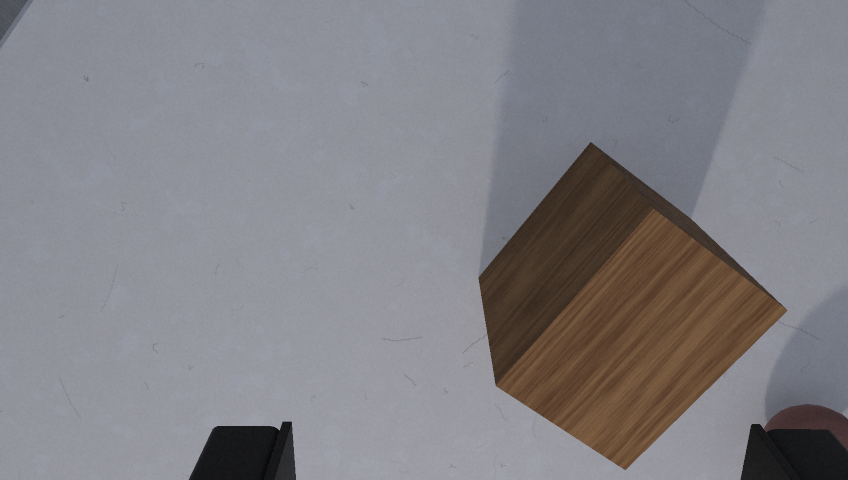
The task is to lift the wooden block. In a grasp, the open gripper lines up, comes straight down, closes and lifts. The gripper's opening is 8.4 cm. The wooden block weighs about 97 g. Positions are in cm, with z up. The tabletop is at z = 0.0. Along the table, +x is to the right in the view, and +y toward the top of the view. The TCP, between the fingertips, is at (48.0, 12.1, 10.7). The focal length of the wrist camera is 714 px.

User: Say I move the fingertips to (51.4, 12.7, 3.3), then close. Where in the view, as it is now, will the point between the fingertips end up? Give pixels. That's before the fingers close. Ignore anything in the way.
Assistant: (608, 287)

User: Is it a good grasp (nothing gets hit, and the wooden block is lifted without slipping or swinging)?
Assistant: Yes.
